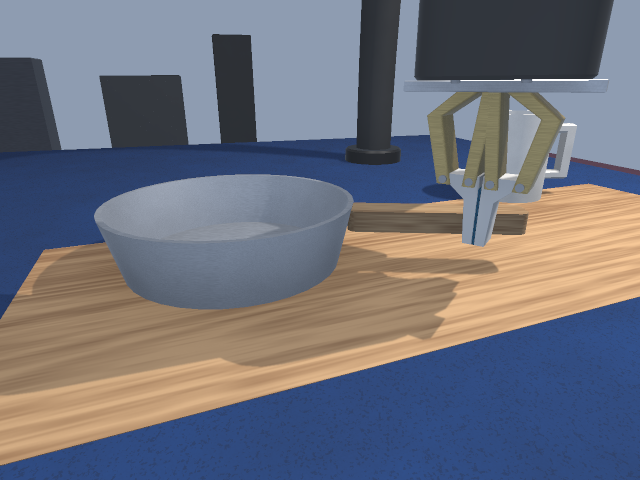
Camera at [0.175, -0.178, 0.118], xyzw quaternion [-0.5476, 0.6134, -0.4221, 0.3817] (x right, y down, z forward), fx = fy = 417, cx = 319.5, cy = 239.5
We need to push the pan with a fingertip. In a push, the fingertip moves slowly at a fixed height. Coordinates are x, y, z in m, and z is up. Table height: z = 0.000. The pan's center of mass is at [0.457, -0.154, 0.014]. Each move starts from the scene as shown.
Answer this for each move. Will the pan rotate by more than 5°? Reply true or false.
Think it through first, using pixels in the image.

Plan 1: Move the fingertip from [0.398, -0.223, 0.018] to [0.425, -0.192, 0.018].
Center of mass: [244, 239]
Path: [356, 262] to [299, 248]
The line of the push goes through the center of mass.
That leaves almost no lever to turn it.
Answer: false

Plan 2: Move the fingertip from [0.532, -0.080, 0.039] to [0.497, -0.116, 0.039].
Center of mass: [244, 239]
Path: [158, 184] to [194, 193]
Looking along the push, its line passes 0.002 m left of the center of mass.
That leaves almost no lever to turn it.
Answer: false

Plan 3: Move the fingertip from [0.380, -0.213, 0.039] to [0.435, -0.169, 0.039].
Center of mass: [244, 239]
Path: [344, 241] to [262, 214]
Looking along the push, its line passes 0.002 m left of the center of mass.
That leaves almost no lever to turn it.
Answer: false

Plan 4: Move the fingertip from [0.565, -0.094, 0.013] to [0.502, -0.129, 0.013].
Center of mass: [244, 239]
Path: [186, 203] to [216, 223]
The line of the push goes through the center of mass.
That leaves almost no lever to turn it.
Answer: false
